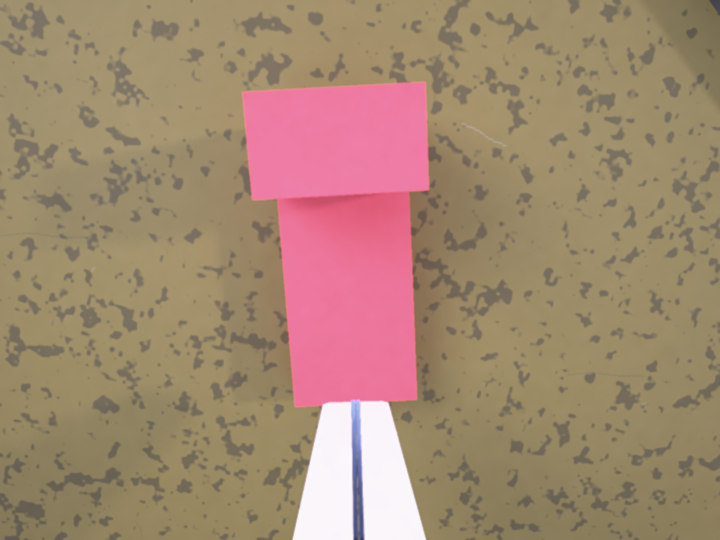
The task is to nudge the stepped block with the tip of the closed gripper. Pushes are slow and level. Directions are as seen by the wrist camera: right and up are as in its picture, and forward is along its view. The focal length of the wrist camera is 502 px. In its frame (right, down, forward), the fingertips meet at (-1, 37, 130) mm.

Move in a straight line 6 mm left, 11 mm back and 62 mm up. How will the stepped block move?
It slides along with almost no turn.
